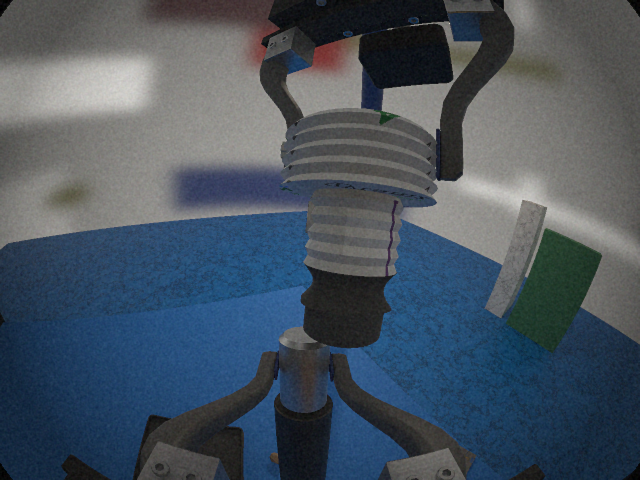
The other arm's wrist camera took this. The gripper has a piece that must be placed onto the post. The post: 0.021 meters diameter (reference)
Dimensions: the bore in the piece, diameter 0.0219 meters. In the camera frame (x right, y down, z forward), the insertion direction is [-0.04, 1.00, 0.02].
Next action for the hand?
Tilt the piece's tail end 4° to the left and 2° away from the viewer, pivoting on its leading end. Shift the piece 13.4 mm to the left and 13.9 mm away from the viewer. Then slide it straight on.
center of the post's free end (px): (304, 334)
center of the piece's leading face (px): (341, 330)
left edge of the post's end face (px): (283, 332)
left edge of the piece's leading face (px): (303, 326)
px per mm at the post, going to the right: 2.5
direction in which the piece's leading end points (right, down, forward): [-0.10, 0.99, 0.06]
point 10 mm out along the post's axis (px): (305, 311)
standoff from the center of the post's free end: 8.1 mm
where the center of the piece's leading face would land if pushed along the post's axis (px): (340, 351)
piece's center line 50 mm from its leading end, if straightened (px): (348, 180)
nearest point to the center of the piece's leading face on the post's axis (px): (305, 315)
